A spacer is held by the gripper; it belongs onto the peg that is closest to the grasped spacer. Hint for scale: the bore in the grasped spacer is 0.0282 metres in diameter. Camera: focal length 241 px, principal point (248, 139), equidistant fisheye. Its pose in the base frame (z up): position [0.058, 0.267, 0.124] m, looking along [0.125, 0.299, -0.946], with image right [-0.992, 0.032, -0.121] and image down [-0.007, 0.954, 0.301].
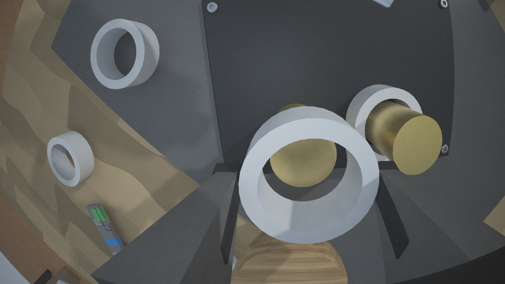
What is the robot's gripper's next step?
It's lined up and straight, so guide it straight on.

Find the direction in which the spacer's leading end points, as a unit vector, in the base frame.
[0.00, 0.00, -1.00]

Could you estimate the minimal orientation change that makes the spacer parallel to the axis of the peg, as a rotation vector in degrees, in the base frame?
[0, 0, 0]
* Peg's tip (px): (303, 157)
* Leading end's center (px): (305, 164)
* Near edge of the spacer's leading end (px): (290, 108)
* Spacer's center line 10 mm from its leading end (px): (308, 178)
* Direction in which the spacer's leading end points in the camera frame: [0.12, -0.30, 0.95]
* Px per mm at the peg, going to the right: 2.9
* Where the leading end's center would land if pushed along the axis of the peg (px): (303, 157)
